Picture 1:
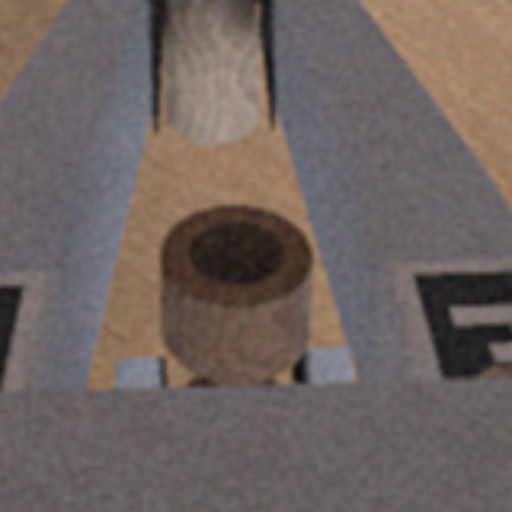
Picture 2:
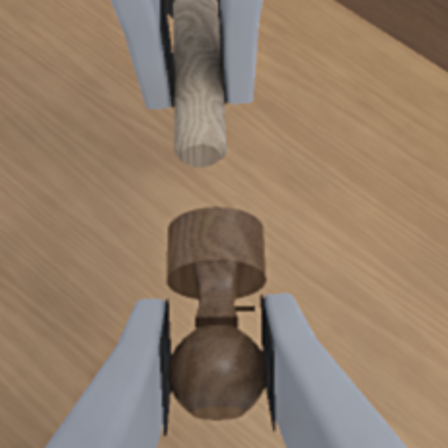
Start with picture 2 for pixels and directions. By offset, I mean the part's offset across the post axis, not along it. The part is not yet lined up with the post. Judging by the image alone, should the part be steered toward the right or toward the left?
Toward the left
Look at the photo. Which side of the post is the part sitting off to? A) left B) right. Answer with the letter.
B
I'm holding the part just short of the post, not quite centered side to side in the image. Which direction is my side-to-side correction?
Leftward.
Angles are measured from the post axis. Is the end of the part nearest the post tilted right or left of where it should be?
right
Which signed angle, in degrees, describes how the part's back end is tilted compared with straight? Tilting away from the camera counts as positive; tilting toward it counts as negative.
+2°
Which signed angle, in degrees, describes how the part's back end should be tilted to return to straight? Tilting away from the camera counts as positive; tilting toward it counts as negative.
-2°
